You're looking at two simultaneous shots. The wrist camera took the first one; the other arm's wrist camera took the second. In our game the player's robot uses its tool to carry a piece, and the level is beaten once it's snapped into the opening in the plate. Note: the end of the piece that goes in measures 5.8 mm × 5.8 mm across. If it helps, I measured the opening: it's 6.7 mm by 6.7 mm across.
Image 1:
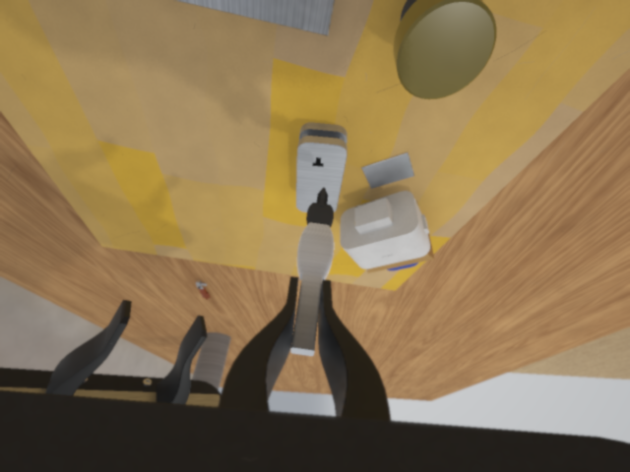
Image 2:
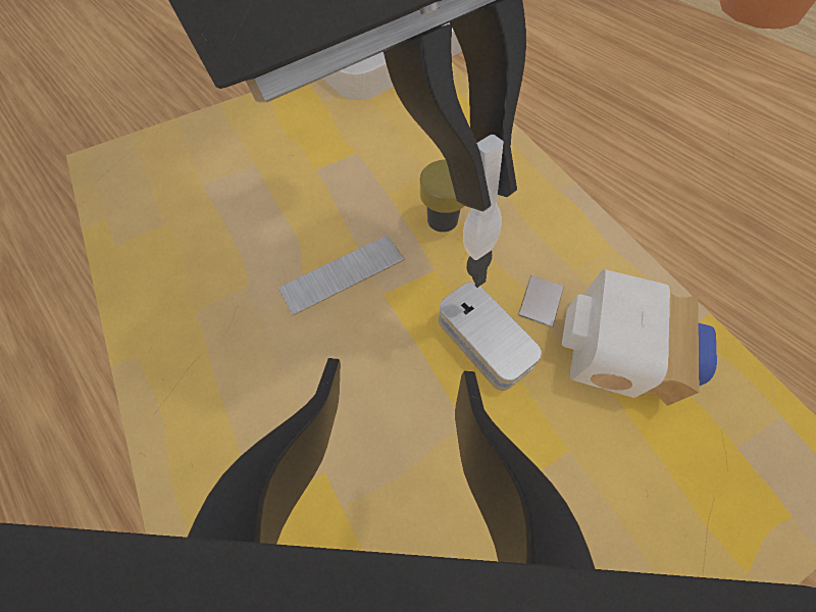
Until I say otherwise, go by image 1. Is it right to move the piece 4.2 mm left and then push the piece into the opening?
No. Swing the piece's tail end 3° right and 5° away from the camera, pivoting on its leading end. Then make that move, and push it straight in.
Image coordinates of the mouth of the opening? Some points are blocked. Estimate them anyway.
(318, 162)
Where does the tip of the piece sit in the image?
(323, 189)
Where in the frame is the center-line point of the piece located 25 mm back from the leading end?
(319, 222)
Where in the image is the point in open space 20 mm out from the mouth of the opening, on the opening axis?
(316, 186)
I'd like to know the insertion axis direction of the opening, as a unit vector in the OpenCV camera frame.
[0.06, -0.81, 0.58]
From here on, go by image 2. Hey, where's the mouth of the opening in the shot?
(466, 307)
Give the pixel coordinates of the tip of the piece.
(477, 284)
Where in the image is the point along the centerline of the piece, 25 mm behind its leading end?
(479, 256)
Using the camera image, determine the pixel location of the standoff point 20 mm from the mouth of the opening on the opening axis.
(470, 290)
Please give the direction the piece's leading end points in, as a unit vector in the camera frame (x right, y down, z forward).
[0.11, 0.49, 0.87]
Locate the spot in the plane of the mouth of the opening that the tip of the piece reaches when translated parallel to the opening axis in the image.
(472, 304)
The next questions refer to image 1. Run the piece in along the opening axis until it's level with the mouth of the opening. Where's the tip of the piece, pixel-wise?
(325, 163)
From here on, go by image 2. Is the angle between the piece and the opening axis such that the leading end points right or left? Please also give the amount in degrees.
5° right
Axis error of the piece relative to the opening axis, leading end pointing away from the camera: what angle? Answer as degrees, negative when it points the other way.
0
